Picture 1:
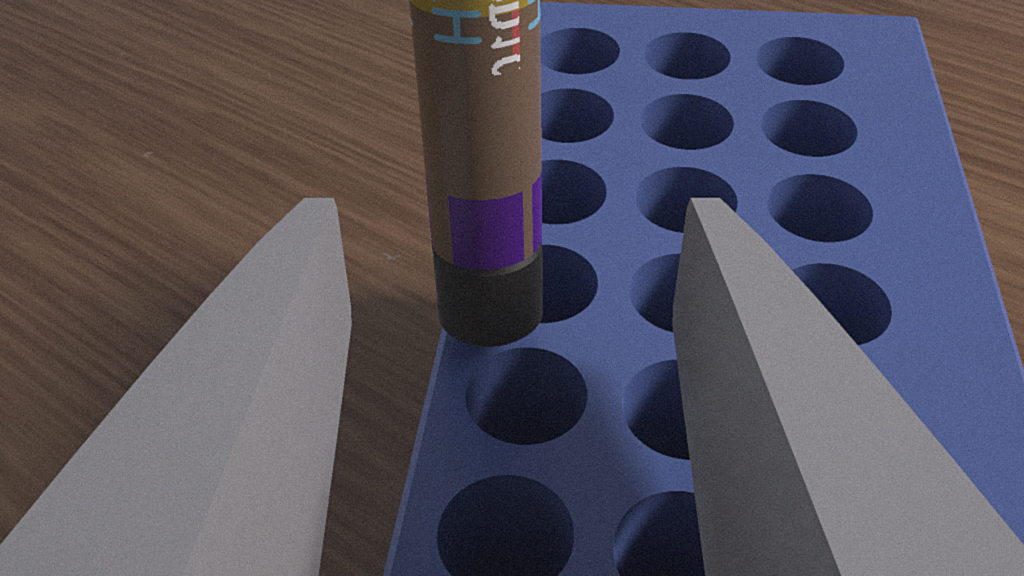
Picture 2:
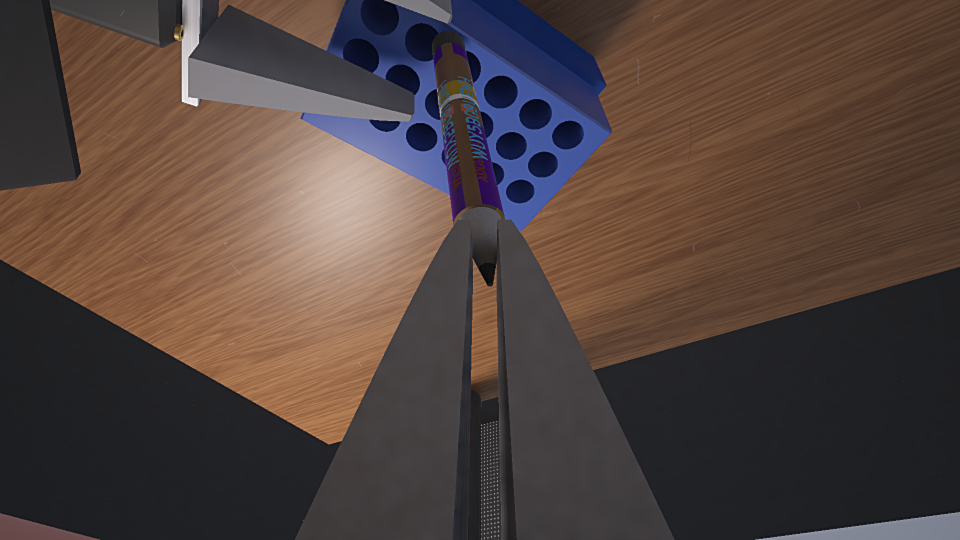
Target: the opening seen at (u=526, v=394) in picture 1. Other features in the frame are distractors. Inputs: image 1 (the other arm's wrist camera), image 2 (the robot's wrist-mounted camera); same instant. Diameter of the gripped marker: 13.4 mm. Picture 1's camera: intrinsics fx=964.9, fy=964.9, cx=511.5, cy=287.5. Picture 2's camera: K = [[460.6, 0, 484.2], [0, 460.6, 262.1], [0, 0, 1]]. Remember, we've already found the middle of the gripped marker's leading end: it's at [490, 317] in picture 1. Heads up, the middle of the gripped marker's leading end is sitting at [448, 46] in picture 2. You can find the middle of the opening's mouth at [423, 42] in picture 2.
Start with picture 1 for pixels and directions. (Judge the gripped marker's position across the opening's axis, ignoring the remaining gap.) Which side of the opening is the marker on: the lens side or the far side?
the far side
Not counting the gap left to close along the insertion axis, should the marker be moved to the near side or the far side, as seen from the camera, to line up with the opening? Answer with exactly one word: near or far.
near
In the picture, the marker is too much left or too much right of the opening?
Too much left
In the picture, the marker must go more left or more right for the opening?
More right
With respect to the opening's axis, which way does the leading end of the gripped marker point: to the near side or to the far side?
Near side
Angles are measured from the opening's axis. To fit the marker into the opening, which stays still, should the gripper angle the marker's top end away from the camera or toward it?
Angle the top end 8 degrees toward the camera.
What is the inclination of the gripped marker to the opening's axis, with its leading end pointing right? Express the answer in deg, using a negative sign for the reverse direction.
-1
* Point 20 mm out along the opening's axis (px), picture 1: [522, 282]
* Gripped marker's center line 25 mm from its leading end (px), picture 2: [453, 74]
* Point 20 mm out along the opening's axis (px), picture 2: [418, 61]
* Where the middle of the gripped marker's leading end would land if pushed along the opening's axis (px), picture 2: [448, 43]
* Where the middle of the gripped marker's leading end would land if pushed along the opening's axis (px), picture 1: [492, 336]
